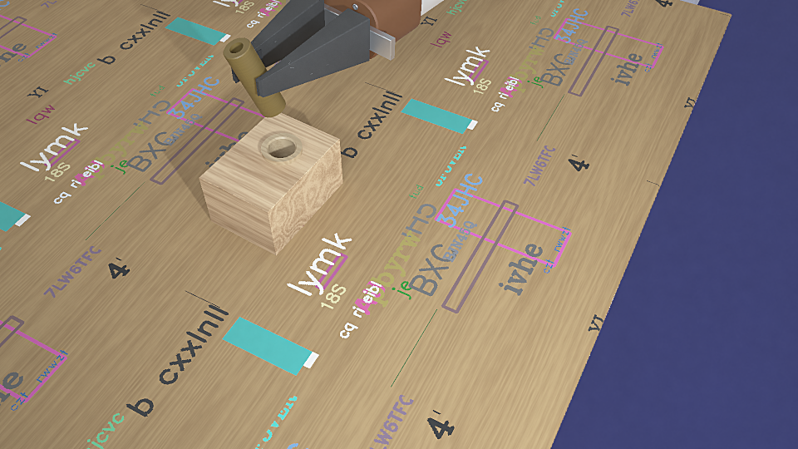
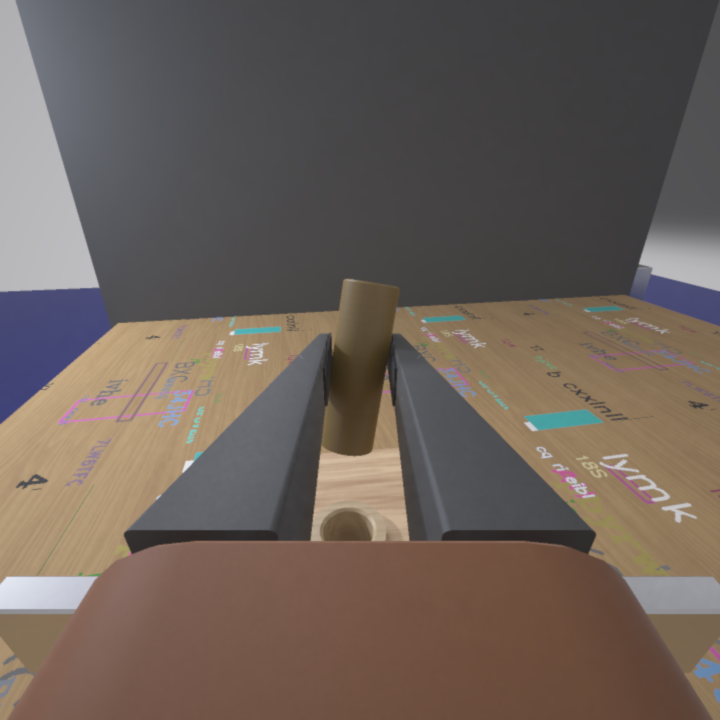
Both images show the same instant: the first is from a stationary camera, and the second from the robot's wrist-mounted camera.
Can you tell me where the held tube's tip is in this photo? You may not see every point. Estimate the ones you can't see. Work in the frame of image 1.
(273, 107)
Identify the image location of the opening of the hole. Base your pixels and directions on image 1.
(281, 147)
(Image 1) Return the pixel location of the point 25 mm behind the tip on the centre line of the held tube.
(260, 86)
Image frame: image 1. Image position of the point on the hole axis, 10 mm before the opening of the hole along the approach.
(280, 138)
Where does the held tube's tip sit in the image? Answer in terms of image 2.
(346, 444)
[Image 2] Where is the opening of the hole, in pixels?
(348, 529)
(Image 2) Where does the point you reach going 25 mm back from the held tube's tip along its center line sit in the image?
(355, 386)
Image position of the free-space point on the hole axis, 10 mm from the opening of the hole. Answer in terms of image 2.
(347, 513)
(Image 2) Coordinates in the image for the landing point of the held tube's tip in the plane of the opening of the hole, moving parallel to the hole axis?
(348, 525)
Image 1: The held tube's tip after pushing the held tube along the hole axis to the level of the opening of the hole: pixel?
(279, 148)
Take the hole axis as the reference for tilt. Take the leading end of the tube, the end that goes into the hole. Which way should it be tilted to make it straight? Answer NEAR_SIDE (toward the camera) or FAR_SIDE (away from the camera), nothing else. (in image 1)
NEAR_SIDE
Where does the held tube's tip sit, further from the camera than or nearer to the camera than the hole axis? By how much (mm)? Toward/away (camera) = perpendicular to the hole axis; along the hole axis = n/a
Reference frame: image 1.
1 mm nearer
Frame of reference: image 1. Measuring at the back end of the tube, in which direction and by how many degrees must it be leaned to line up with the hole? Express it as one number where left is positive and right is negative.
-17°
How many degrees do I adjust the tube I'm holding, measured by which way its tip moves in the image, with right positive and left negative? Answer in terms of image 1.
-17°
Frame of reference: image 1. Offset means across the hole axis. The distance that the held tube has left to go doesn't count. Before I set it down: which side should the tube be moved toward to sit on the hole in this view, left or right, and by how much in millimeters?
Right, 2 millimeters
